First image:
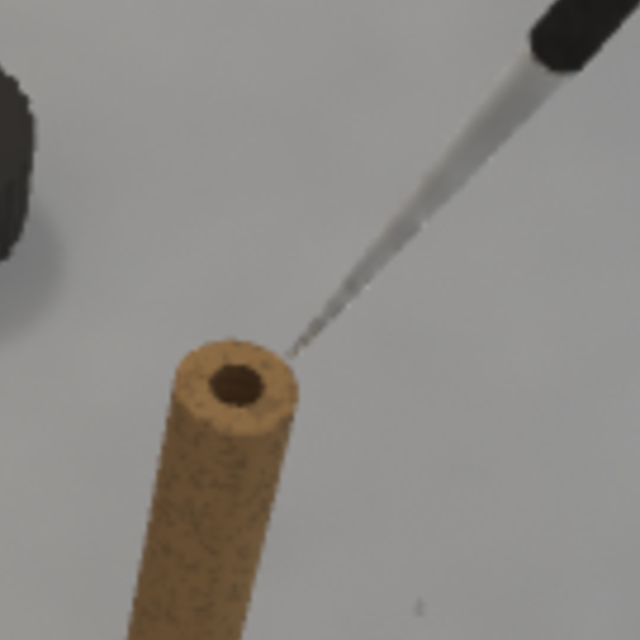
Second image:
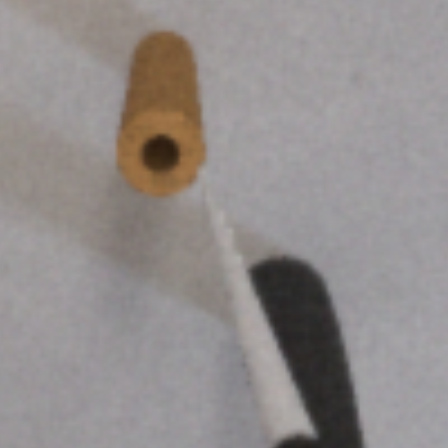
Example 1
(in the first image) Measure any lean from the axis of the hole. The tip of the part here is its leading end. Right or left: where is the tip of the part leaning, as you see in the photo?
left
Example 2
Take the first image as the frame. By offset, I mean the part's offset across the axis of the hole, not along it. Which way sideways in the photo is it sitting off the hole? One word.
right
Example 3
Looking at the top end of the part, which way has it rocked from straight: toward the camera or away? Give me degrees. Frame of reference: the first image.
Toward the camera, 3°
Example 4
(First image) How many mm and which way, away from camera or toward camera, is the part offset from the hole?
3 mm away from the camera.
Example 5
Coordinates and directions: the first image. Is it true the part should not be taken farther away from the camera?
Yes
